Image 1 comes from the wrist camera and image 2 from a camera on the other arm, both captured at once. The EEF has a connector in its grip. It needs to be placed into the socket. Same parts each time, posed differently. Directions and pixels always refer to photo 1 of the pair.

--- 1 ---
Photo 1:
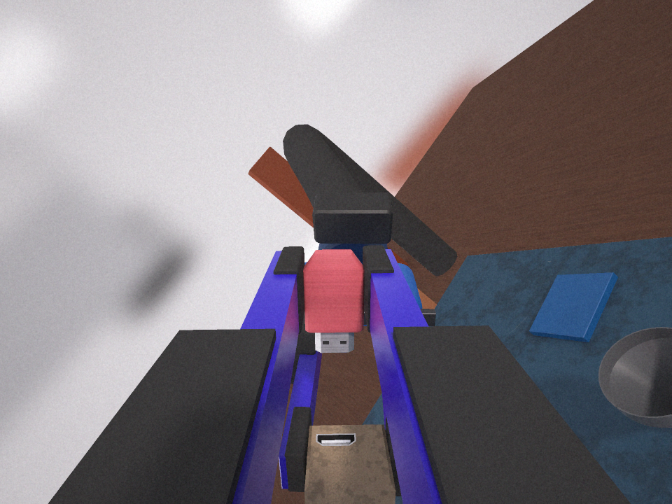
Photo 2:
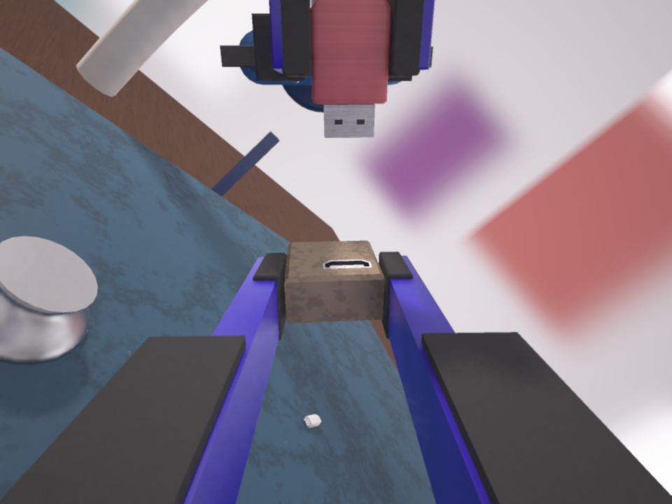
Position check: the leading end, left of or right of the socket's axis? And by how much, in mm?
0.0 mm

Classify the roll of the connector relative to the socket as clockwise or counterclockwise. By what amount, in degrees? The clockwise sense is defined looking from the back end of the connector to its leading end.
0°

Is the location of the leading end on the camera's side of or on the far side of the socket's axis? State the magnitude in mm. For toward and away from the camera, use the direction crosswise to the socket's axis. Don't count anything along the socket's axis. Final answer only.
0.0 mm

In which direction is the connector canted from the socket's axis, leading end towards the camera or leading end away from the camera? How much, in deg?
0°

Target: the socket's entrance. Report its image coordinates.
(335, 439)

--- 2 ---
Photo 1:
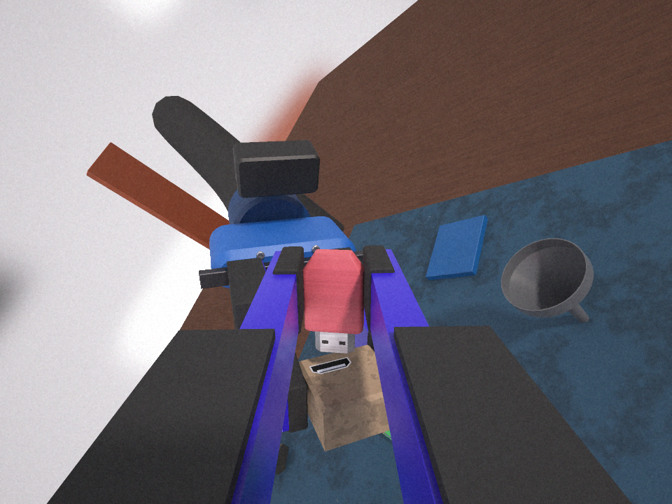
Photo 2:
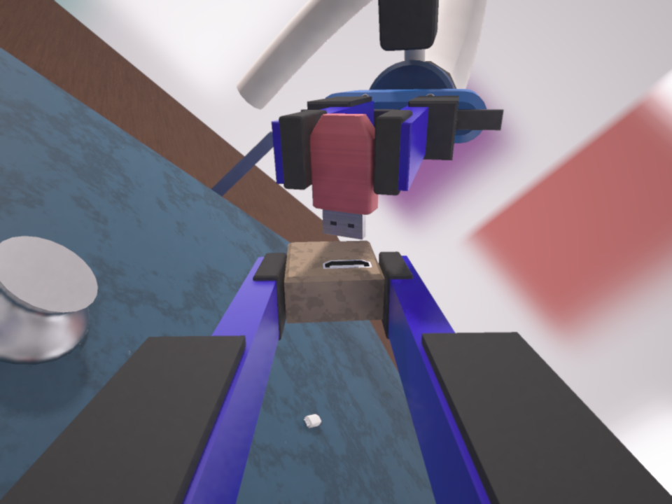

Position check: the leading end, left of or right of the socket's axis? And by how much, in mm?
1.4 mm right

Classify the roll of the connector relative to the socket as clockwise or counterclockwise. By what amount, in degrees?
30° clockwise

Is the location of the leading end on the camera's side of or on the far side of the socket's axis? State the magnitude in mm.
3.1 mm to the camera's side

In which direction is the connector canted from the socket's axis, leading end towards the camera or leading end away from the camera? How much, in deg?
1° towards

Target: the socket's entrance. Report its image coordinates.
(331, 366)

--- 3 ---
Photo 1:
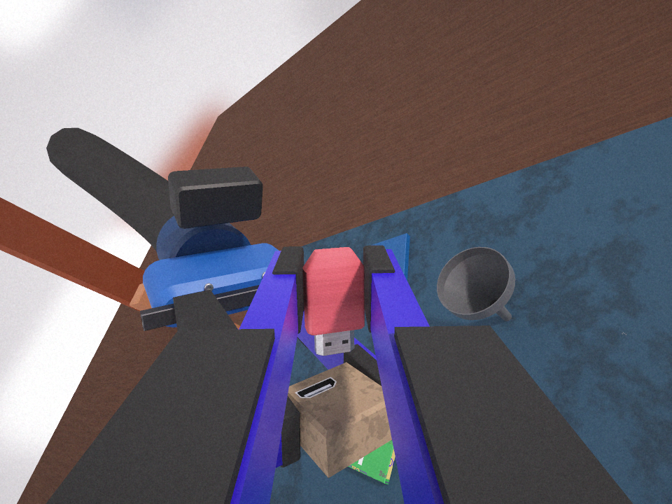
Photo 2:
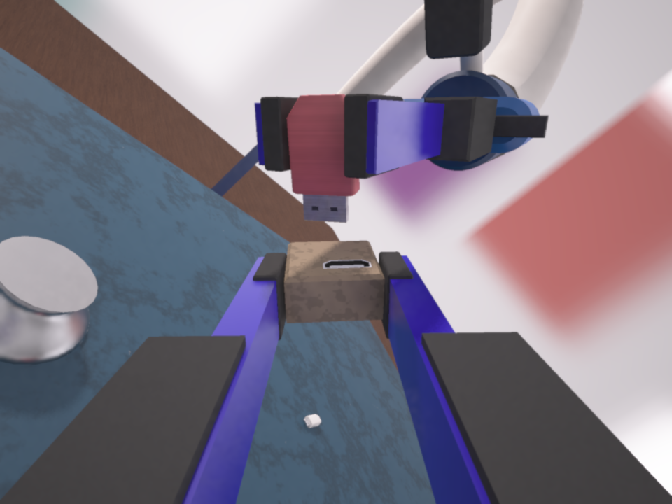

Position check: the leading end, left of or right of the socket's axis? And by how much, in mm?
7.1 mm right

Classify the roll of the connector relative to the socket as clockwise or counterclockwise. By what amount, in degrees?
20° clockwise

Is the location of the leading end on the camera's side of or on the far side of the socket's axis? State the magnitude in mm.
0.3 mm to the far side

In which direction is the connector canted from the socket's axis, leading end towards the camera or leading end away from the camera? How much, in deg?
1° towards

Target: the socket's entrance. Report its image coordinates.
(317, 388)

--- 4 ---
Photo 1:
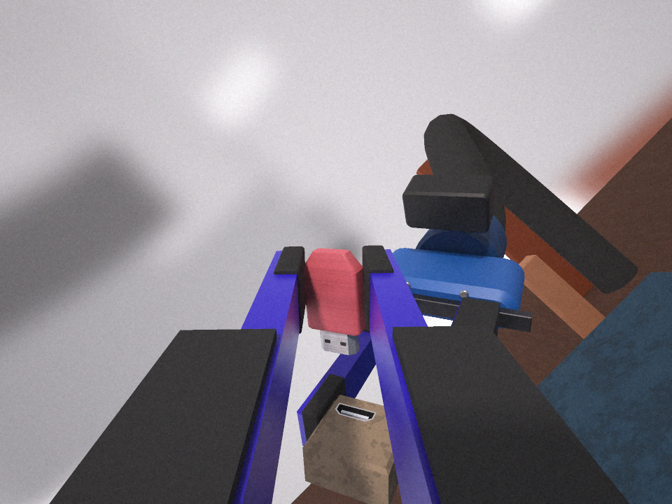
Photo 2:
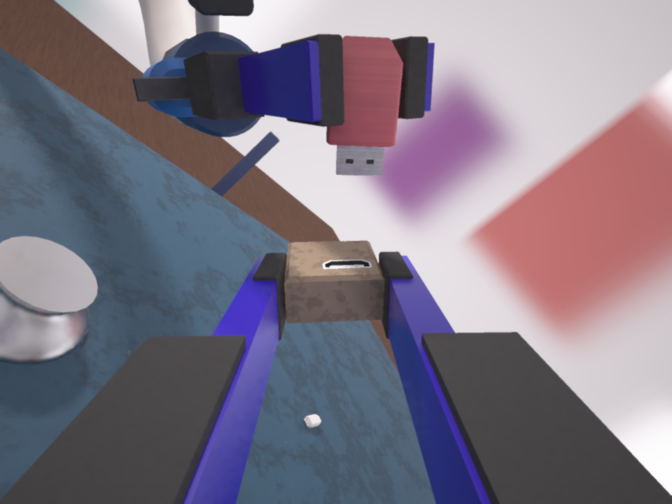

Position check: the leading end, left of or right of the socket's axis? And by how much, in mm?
4.9 mm left

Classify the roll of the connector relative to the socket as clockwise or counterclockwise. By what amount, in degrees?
2° clockwise

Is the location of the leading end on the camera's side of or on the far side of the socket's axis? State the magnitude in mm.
2.0 mm to the camera's side

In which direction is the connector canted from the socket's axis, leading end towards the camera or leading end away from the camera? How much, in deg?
1° towards

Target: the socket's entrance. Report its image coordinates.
(354, 412)
